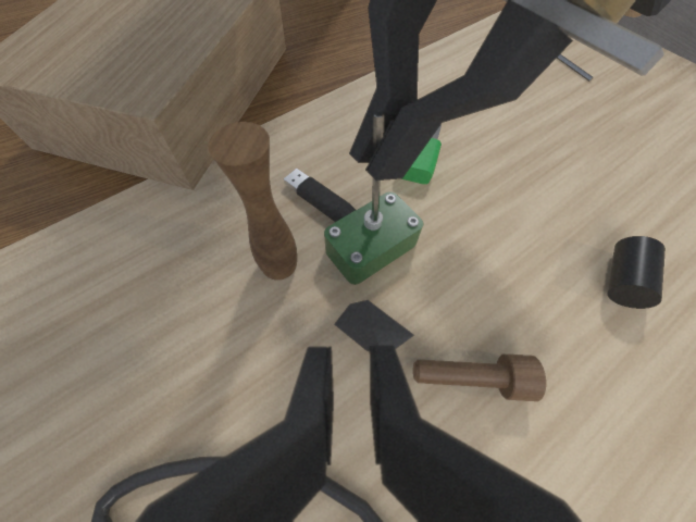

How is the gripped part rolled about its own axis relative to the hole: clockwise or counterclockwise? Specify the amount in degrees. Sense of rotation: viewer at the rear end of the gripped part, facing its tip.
Unclear from this view: somewhere between 7° clockwise and 36° counterclockwise. I'd look again from closer, or from another side.
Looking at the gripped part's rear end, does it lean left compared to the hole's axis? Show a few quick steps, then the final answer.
Tip at (375, 219)
50 mm back along its center line: (378, 138)
If it were straight, that would be at (385, 145)
The difference has a component of 8.4 px left
At about 2.53 px/mm, that's 8.4 / 2.53 = 3.3 mm
Its rear end leans asin(3.3 / 50) = 4° that way, so its tip points right
So: yes
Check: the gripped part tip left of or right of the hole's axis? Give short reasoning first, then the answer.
Tip at (375, 219), hole at (373, 216)
Gap along the axis ≈ 0.3 mm
Pushed straight in, it lands at (375, 219)
Its miss has a component of 1.8 px right
Scale that way ≈ 1.93 px/mm
Offset = 1.8 / 1.93 = 0.9 mm
So: right
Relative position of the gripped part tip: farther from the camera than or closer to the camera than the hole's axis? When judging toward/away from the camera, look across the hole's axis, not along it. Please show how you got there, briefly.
Tip at (375, 219), hole at (373, 216)
Gap along the axis ≈ 0.3 mm
Pushed straight in, it lands at (375, 219)
Its miss has a component of 3.0 px closer to the camera
Scale that way ≈ 1.57 px/mm
Offset = 3.0 / 1.57 = 1.9 mm
So: closer
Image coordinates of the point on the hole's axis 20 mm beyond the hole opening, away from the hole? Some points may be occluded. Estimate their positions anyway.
(377, 191)
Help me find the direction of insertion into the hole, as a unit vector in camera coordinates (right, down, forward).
[0.00, 0.49, 0.87]
